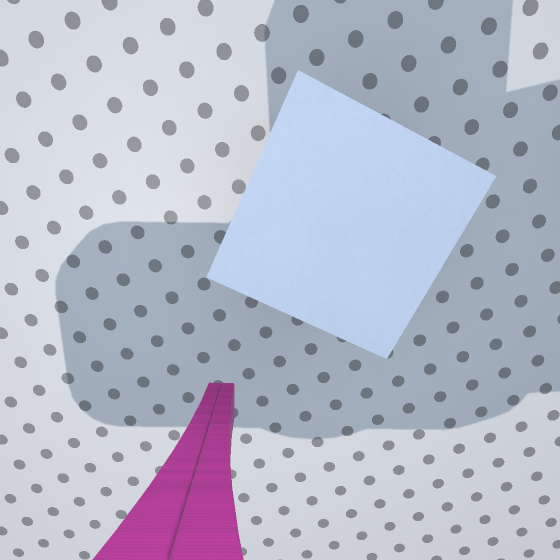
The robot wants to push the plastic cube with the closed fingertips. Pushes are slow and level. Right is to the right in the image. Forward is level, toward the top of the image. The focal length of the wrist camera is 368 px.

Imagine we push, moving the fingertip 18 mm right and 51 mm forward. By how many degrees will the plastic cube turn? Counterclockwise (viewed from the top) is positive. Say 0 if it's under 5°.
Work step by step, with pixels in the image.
The push goes from [222, 397] to [291, 195].
In the image, it goes mostly up.
The center of mass is at [331, 219].
The push's line passes left of the center of mass.
Pushing up, left of the center of mass, turns it clockwise.
Answer: -33
